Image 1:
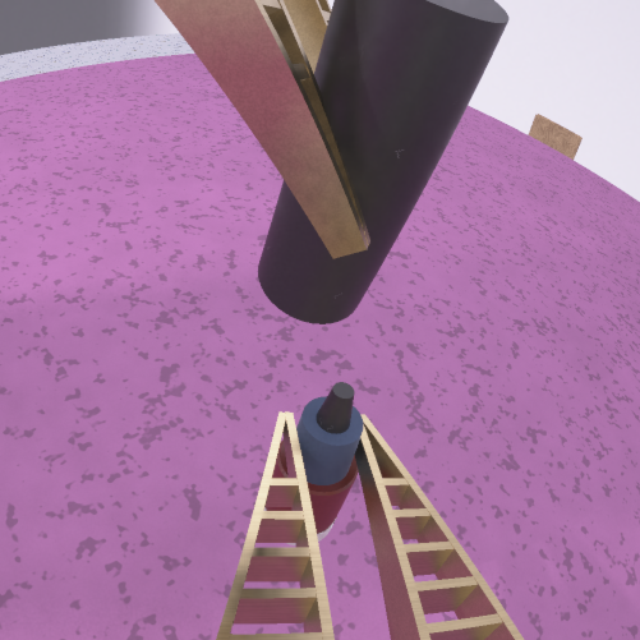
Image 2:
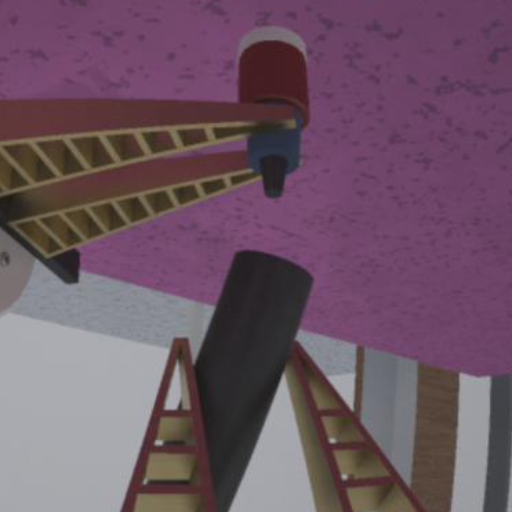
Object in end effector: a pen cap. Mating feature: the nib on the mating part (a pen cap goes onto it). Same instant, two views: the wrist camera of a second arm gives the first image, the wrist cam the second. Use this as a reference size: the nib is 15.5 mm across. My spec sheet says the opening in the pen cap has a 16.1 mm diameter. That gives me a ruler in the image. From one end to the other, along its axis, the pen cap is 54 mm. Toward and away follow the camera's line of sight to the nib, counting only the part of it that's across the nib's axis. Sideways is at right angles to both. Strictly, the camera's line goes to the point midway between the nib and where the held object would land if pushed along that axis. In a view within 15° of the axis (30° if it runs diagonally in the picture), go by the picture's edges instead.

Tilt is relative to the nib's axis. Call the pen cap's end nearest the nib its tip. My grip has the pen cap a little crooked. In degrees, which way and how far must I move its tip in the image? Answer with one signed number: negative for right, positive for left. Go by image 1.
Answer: -9°
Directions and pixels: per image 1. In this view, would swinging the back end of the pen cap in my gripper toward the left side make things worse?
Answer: No
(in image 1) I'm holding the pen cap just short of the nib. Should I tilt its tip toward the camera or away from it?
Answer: Toward the camera.
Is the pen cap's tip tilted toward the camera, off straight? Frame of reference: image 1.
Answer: No.
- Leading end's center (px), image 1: [310, 280]
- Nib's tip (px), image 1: [343, 390]
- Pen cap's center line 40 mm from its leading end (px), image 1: [392, 80]
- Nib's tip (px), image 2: [273, 194]
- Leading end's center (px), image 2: [274, 267]
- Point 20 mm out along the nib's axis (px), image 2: [270, 266]
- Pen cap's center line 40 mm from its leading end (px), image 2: [210, 442]
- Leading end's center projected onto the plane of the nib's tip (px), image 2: [276, 169]
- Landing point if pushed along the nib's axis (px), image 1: [287, 380]
